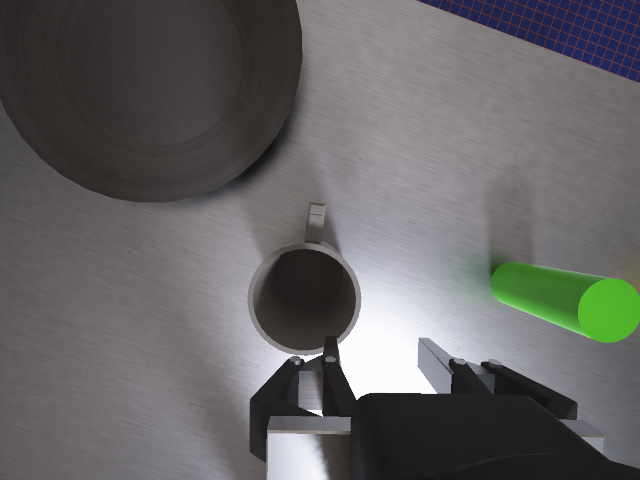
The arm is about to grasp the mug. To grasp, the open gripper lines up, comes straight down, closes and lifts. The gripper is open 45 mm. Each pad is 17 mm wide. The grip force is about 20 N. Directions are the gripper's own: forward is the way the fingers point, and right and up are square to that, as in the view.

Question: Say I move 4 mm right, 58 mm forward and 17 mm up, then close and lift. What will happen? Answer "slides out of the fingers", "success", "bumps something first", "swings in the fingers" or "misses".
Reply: success

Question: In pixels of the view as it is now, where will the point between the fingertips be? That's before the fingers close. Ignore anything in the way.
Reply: (364, 292)

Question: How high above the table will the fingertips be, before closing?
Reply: 45 mm

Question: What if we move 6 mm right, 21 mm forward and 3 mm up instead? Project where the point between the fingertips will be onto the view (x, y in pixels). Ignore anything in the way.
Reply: (378, 330)

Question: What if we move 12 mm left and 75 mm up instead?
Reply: (359, 214)

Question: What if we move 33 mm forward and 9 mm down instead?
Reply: (364, 340)

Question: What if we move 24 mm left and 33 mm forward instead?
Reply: (330, 326)

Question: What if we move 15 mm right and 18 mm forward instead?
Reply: (394, 337)

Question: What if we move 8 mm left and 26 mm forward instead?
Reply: (354, 330)

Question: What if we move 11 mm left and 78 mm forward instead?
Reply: (342, 305)
